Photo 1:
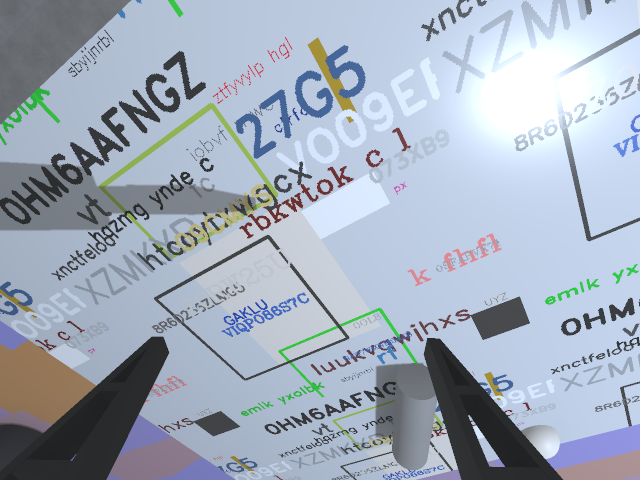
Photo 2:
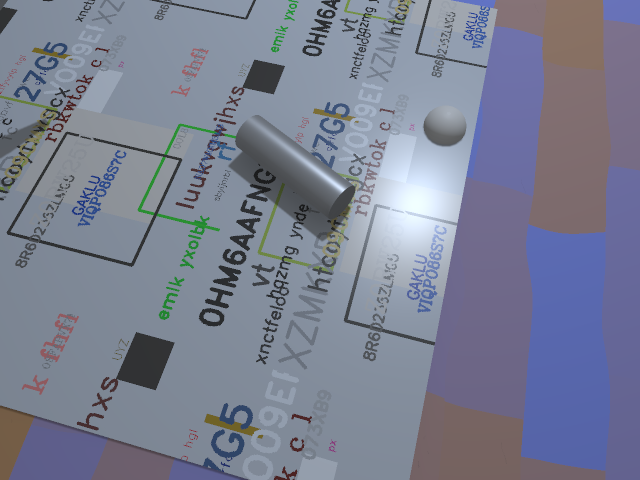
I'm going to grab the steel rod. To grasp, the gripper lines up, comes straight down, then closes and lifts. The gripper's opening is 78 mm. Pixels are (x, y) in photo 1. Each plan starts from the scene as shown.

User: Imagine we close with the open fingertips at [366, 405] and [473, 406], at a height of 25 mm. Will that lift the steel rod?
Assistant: No.

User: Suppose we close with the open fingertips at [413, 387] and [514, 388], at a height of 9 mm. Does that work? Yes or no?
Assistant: No

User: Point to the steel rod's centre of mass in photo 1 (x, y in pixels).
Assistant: [413, 419]
